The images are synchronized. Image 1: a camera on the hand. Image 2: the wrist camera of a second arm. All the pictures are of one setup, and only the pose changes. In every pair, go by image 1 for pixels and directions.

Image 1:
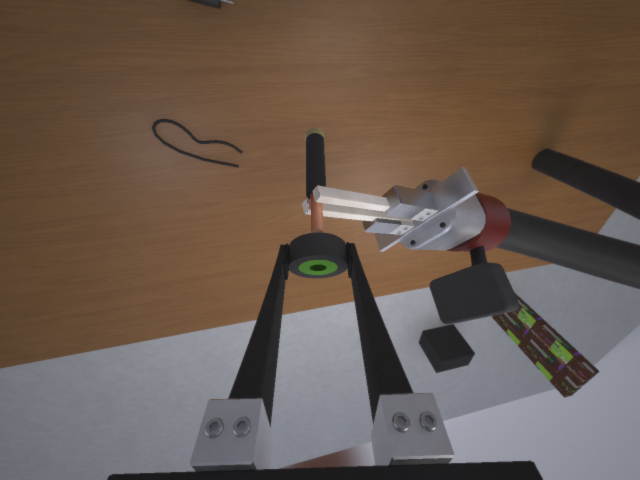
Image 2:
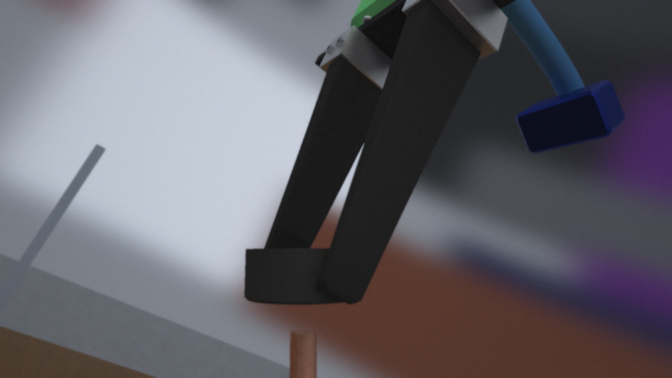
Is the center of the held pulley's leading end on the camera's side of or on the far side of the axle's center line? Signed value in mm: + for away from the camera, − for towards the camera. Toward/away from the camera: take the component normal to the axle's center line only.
0.0
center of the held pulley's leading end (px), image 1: (317, 246)
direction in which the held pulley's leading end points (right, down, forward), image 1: [-0.03, -0.88, 0.48]

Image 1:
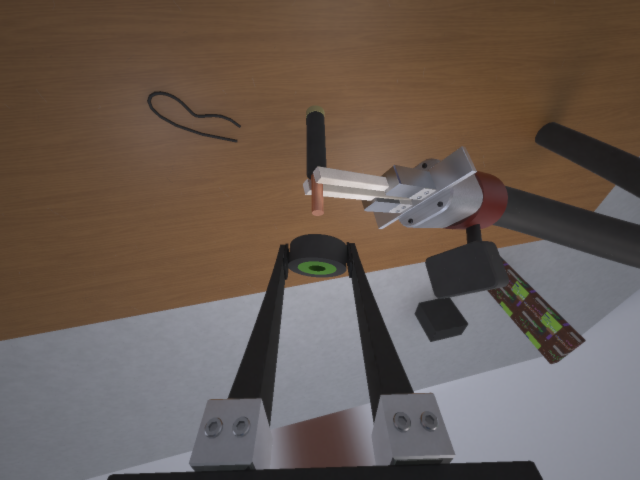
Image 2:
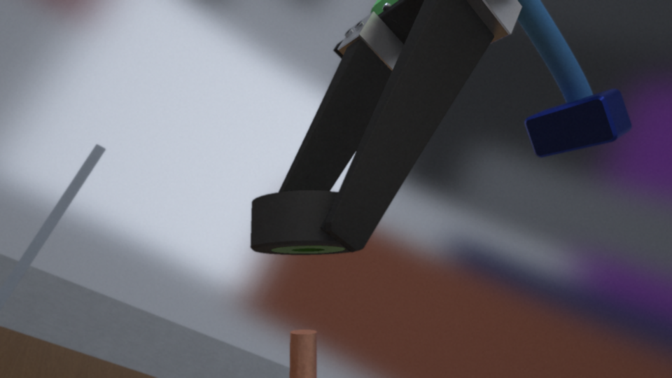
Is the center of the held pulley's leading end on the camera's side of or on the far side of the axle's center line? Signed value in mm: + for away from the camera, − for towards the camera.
-1.6
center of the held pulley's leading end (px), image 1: (318, 246)
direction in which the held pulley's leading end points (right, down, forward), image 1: [0.06, -0.90, 0.43]

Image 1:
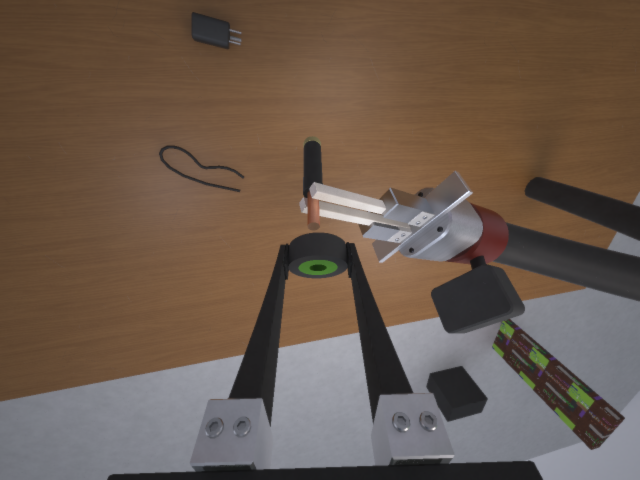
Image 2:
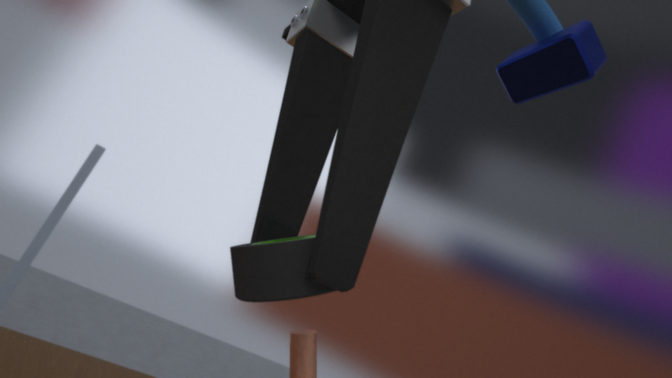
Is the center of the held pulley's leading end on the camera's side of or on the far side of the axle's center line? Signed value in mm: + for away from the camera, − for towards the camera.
3.8
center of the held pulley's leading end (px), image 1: (317, 246)
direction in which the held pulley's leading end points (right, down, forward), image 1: [-0.03, -0.88, 0.48]

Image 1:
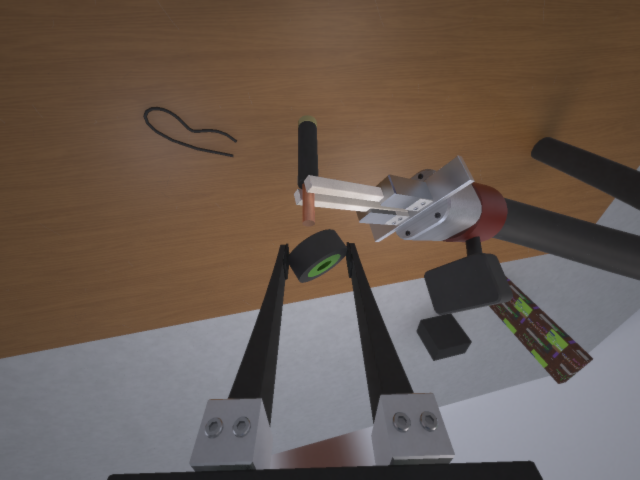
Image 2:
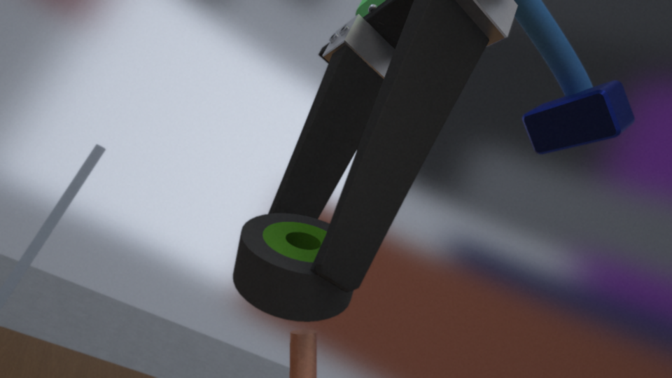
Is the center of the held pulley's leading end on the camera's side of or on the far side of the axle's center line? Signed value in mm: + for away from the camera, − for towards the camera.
4.7
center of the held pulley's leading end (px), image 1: (311, 246)
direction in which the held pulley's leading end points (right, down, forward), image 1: [-0.54, -0.78, 0.33]

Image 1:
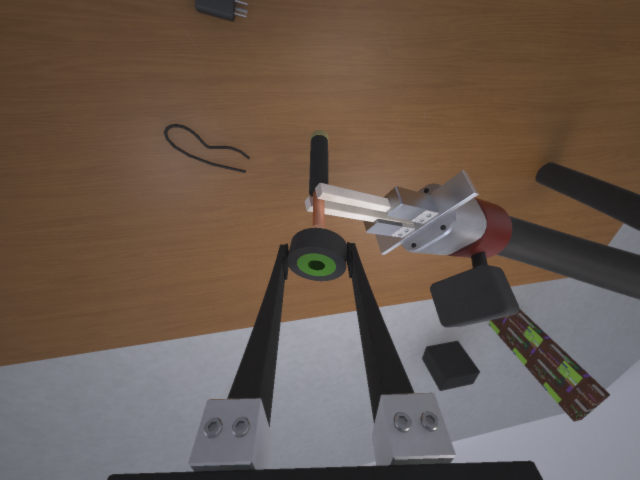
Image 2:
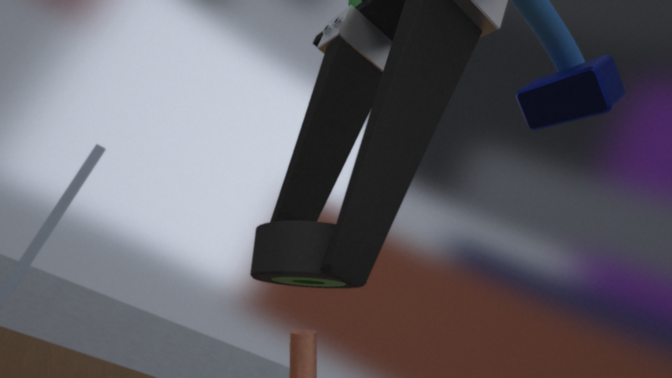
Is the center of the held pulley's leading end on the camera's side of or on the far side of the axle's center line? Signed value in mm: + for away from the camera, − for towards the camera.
-1.3
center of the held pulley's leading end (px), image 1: (319, 246)
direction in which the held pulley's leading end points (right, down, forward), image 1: [0.11, -0.76, 0.64]

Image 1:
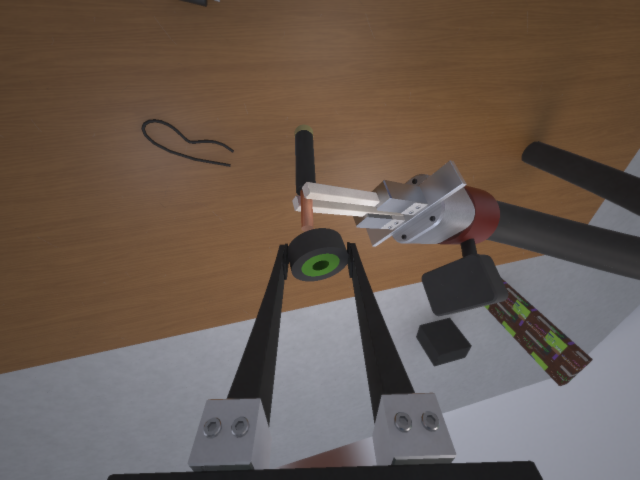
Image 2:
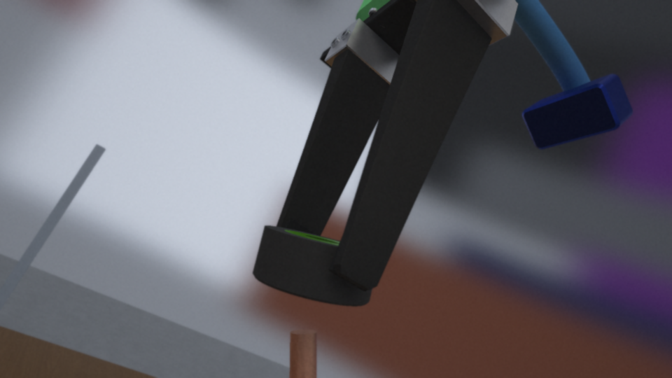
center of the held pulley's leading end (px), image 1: (314, 246)
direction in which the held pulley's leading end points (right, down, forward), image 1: [-0.25, -0.77, 0.59]
